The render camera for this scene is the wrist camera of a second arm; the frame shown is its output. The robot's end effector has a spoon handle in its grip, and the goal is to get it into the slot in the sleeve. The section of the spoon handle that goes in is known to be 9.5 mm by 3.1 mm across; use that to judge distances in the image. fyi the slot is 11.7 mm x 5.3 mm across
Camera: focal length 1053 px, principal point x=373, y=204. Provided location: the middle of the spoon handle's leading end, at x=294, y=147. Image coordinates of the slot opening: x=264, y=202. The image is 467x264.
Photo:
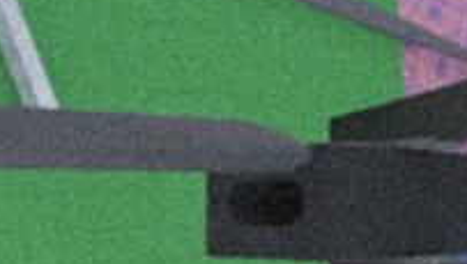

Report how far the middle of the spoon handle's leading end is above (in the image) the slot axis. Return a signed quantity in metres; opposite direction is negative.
+0.0060

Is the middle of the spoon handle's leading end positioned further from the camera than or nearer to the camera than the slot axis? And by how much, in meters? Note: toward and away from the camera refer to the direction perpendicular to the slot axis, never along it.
0.0056 m nearer

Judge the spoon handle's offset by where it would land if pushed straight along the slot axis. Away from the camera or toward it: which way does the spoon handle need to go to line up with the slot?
away

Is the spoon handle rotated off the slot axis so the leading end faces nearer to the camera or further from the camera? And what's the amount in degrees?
5° nearer

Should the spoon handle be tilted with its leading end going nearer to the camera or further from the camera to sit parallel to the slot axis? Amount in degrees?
5° further

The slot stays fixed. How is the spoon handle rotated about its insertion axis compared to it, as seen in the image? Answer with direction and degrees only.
clockwise 24 degrees

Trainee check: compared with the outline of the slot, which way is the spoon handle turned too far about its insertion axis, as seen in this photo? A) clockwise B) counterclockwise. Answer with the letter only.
A

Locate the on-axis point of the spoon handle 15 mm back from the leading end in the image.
x=174, y=142

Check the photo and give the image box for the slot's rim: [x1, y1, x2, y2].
[228, 178, 303, 227]

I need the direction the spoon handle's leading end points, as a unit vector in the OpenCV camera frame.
[0.70, -0.01, 0.72]

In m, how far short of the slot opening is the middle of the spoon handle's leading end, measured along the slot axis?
0.0016 m

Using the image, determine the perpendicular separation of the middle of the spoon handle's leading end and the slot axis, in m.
0.0082
